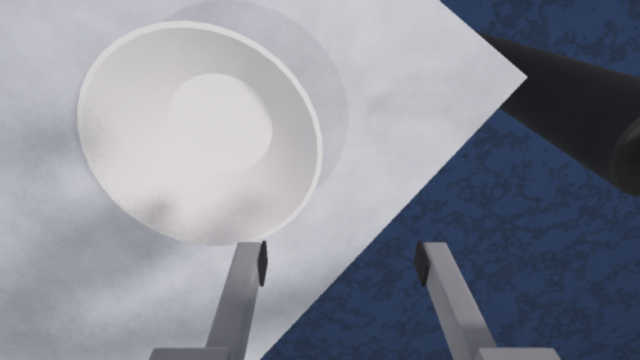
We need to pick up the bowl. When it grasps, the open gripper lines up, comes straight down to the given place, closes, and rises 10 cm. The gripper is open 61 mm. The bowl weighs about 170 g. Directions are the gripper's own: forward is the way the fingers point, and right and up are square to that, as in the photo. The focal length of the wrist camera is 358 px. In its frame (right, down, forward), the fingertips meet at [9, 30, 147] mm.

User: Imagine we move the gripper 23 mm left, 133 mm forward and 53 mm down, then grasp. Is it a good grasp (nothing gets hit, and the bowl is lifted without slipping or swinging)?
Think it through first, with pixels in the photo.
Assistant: Open fingertips: [264, 195] and [339, 195]
Their height above the table: 37 mm
Way in: clear.
The fingers overlap it by 19 mm from their tips.
Width at the pads: 22 mm
Once gripped, the pads press on it about 30° from head-on.
Weight: about 170 g
Center of mass: [214, 134], 76 mm horizontally from the middle of where it's gripped
That's more twist than the pads can resist.
Answer: No

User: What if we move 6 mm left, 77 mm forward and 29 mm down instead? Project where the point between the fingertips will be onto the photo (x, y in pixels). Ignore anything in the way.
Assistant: [324, 208]
